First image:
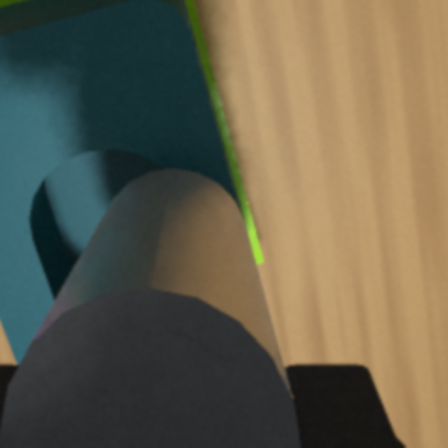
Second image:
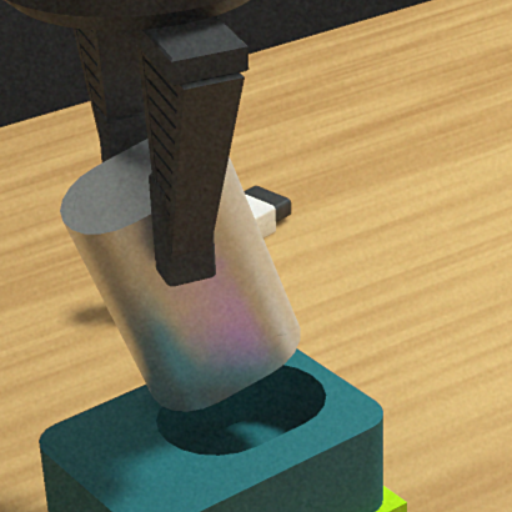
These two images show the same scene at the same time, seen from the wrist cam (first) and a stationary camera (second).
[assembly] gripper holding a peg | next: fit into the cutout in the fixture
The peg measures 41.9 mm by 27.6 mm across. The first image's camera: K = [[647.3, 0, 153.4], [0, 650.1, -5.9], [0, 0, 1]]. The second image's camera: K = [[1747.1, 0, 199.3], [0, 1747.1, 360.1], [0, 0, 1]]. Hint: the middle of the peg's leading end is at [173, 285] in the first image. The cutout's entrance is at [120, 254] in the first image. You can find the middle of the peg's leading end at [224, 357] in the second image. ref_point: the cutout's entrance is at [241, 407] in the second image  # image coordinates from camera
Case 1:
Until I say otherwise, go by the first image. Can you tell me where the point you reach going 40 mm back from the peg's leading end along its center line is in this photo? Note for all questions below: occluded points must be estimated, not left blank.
[160, 404]
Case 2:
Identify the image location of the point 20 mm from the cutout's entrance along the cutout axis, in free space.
[114, 329]
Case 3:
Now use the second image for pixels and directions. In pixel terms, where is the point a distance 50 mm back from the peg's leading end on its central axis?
[158, 213]
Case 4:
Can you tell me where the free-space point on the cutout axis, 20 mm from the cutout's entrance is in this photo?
[238, 341]
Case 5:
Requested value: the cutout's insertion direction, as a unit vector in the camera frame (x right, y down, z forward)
[0.06, 0.84, 0.55]
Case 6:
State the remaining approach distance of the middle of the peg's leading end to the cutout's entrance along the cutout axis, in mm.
9.4 mm
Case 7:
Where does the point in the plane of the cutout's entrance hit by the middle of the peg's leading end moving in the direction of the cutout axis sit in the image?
[226, 387]
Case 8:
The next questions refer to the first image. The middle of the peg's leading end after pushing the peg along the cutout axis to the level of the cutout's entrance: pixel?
[171, 253]
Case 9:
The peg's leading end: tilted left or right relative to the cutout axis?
right
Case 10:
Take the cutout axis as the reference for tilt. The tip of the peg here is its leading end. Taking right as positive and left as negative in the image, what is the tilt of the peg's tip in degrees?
4°
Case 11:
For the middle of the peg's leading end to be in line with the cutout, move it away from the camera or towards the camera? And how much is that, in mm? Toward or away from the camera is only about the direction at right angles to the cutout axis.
away, 0.5 mm
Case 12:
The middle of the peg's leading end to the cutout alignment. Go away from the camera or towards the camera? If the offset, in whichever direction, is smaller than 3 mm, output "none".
none
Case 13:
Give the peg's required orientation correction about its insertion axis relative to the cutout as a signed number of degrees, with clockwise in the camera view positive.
-15°
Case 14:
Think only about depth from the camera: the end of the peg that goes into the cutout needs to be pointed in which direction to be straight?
Toward the camera
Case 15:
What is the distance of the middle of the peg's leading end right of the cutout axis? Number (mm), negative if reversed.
10.1
